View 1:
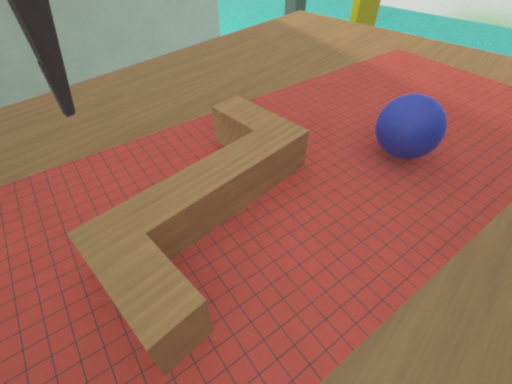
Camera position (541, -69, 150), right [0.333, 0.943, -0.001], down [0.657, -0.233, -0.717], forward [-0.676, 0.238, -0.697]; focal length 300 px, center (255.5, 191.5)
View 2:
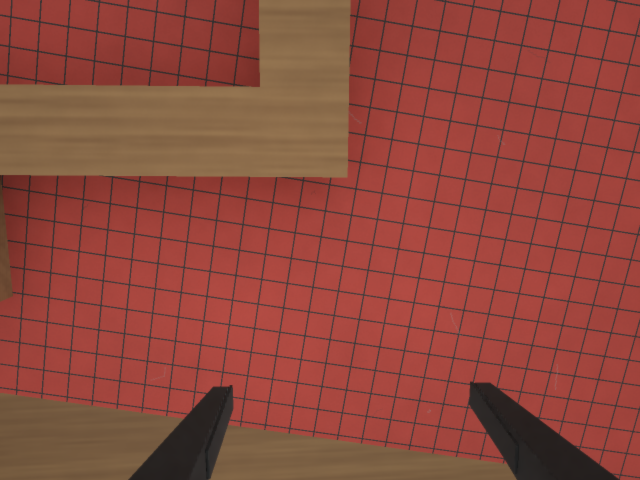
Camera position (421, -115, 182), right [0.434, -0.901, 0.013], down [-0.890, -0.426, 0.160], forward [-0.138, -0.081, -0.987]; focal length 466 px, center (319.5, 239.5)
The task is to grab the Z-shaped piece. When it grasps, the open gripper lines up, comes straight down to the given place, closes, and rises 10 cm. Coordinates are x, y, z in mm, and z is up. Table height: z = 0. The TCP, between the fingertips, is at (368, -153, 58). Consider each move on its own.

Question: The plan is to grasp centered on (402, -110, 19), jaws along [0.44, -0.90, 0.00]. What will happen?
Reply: The fingers miss it, and close on air.

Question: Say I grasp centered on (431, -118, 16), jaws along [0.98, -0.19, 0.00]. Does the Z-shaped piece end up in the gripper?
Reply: No.

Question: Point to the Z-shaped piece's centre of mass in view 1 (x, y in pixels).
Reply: (212, 191)

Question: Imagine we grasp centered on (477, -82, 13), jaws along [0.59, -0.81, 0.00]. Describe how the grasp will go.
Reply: It's held firmly, and lifts cleanly.

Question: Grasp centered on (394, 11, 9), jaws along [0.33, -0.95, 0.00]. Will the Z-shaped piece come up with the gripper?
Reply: No.

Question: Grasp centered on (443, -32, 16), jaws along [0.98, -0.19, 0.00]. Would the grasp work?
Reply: No

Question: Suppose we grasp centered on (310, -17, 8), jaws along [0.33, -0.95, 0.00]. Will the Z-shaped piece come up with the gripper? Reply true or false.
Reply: false

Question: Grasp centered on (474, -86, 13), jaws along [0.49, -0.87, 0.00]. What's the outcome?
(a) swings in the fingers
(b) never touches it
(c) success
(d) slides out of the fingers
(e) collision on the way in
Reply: c

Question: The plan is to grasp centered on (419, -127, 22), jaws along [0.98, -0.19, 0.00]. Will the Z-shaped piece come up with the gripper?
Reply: No

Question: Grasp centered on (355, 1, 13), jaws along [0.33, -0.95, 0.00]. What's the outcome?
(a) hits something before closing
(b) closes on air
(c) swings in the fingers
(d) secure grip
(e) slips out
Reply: d
